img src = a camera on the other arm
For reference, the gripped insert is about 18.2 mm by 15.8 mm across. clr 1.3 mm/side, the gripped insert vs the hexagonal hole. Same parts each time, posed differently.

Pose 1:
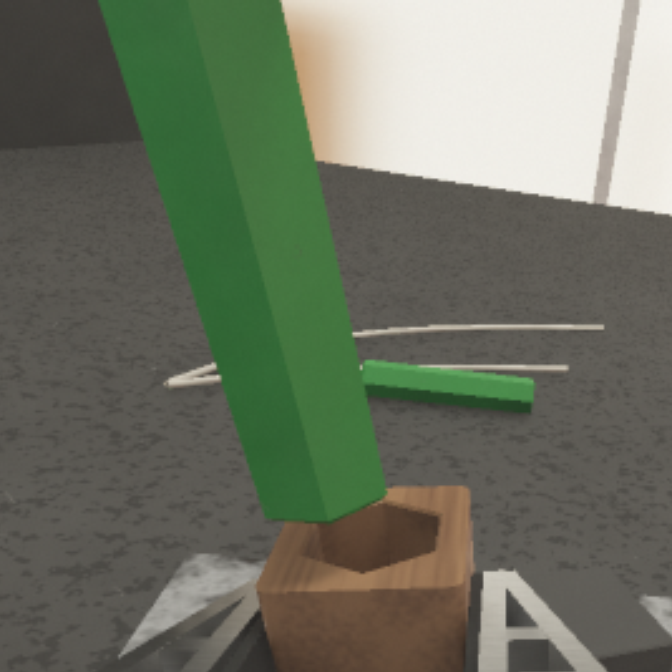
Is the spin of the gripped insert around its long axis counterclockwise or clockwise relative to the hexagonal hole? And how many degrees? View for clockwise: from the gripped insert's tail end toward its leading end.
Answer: 12° counterclockwise

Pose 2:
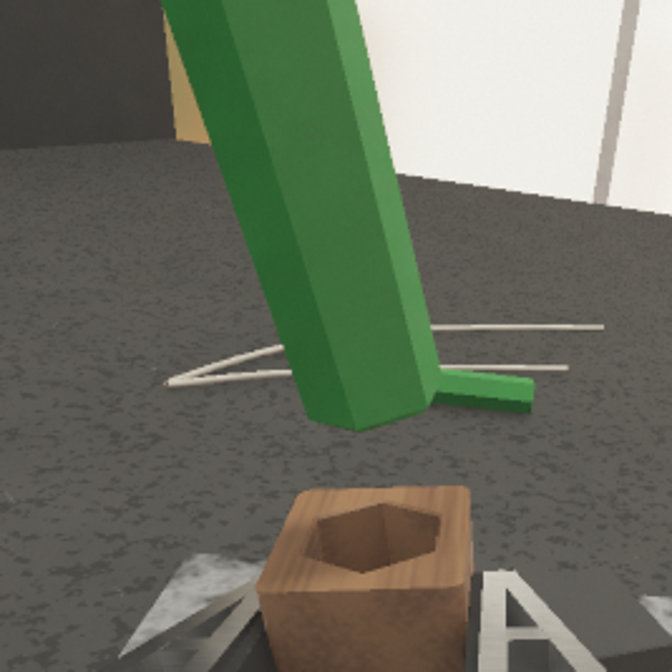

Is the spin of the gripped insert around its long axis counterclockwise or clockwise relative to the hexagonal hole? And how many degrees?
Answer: 9° clockwise

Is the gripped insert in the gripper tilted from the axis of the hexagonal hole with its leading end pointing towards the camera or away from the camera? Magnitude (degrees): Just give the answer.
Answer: 2° away

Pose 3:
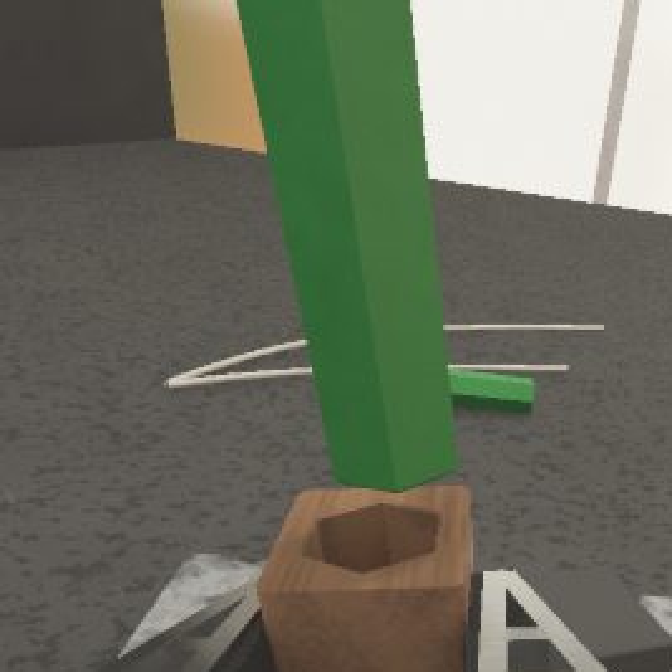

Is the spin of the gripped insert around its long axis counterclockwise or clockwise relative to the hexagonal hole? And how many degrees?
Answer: 5° counterclockwise

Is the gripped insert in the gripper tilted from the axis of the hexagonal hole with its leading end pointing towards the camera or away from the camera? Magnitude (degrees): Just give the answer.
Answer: 1° away

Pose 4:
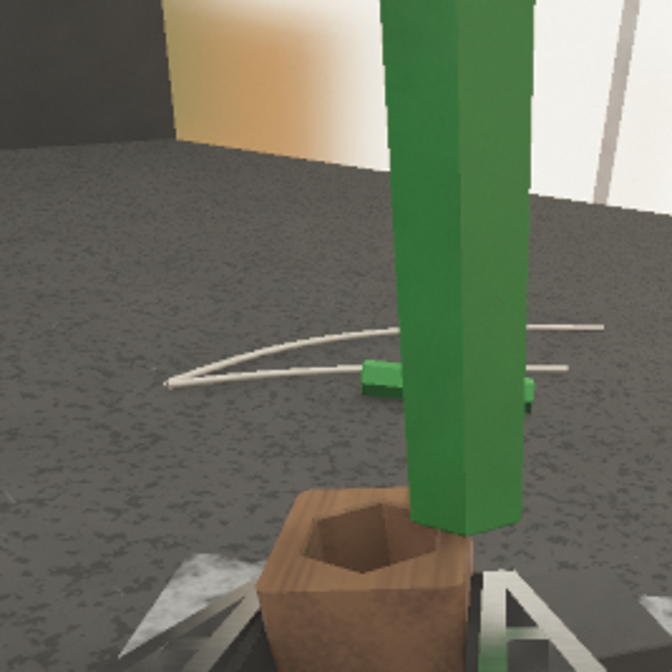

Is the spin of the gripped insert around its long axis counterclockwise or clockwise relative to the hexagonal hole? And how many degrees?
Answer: 1° counterclockwise

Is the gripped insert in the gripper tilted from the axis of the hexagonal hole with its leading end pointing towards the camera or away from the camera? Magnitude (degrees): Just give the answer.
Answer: 1° towards

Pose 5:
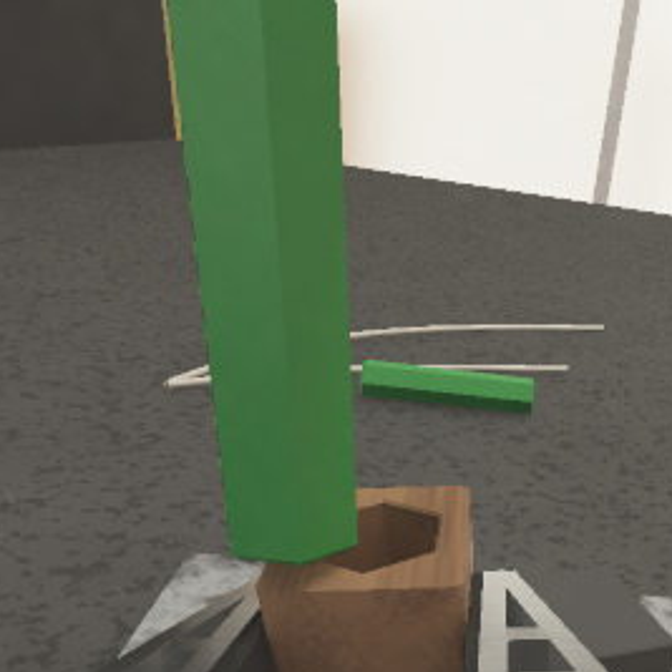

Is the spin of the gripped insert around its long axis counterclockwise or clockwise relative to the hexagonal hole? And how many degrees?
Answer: 20° counterclockwise

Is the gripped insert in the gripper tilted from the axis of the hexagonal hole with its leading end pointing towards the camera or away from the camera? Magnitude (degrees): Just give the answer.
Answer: 7° towards

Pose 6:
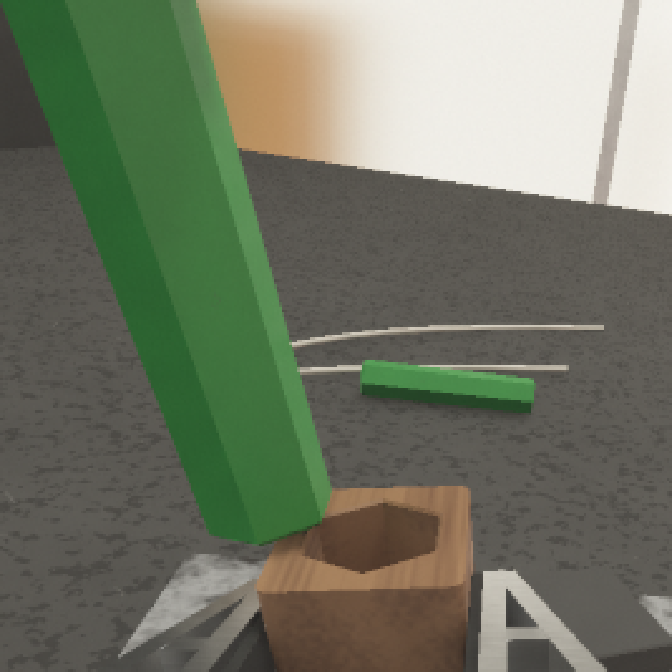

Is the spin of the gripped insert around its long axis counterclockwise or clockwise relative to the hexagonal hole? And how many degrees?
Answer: 1° counterclockwise

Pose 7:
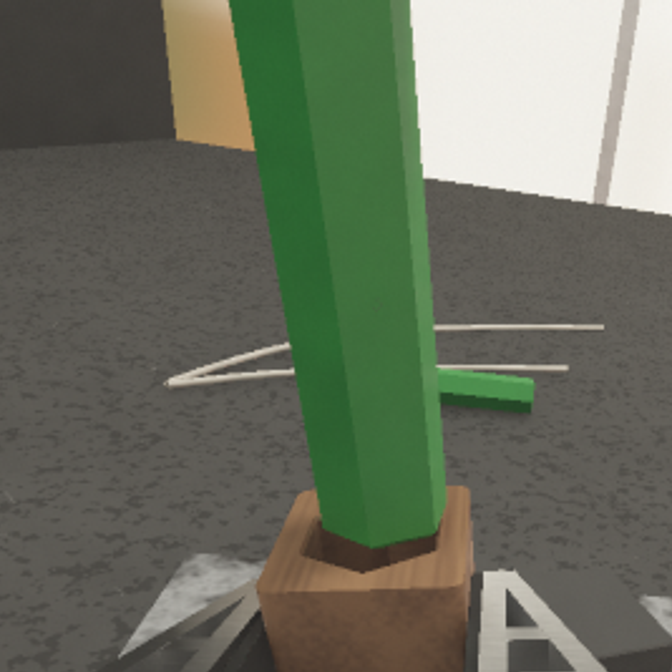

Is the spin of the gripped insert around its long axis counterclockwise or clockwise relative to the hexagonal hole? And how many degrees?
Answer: 7° clockwise

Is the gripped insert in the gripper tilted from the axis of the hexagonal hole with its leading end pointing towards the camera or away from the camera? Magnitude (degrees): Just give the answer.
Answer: 1° away

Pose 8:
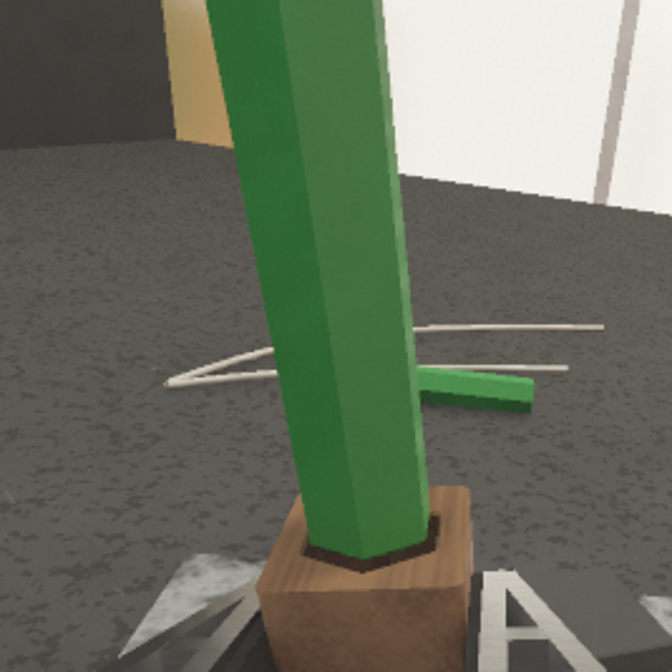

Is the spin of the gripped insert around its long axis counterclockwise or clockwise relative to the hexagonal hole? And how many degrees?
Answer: 0°

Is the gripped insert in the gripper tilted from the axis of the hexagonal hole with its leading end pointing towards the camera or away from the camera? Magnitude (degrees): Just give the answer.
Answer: 0°
